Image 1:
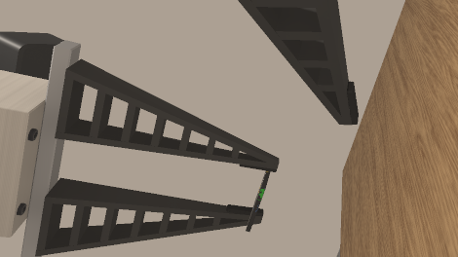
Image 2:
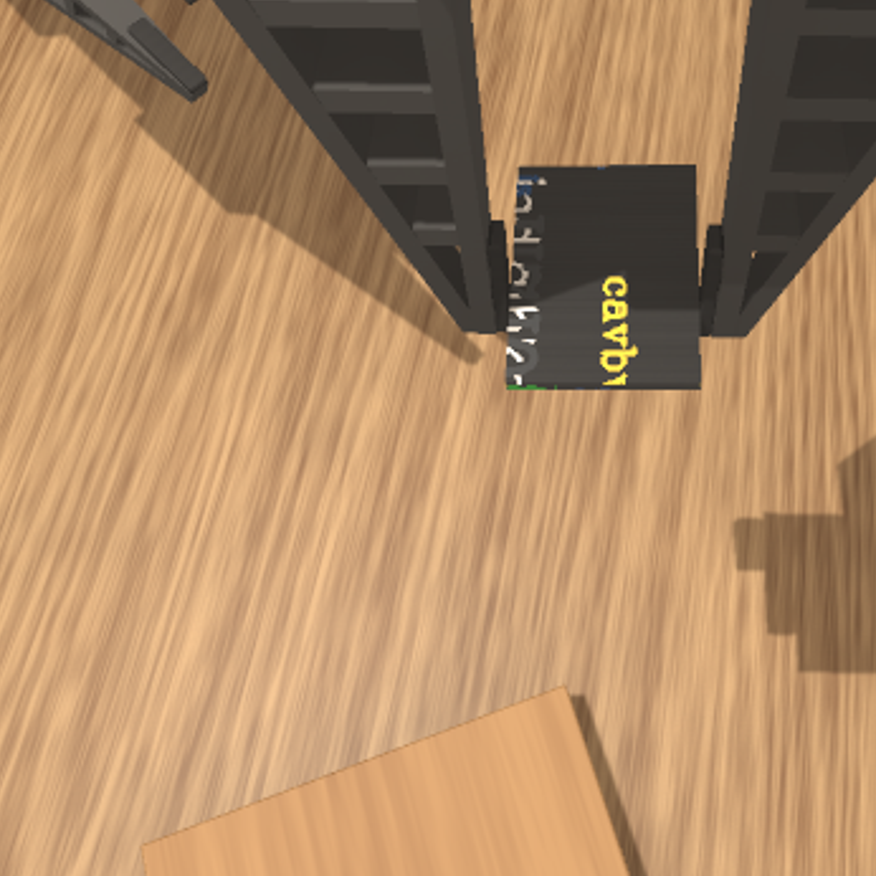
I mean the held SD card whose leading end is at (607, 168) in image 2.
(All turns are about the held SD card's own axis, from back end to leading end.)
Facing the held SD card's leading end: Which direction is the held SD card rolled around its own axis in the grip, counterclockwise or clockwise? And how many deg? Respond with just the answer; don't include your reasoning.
Clockwise, 3°
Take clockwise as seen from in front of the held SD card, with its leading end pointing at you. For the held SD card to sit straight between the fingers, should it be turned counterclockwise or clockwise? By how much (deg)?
Counterclockwise, 3°
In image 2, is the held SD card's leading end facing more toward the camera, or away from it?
Away
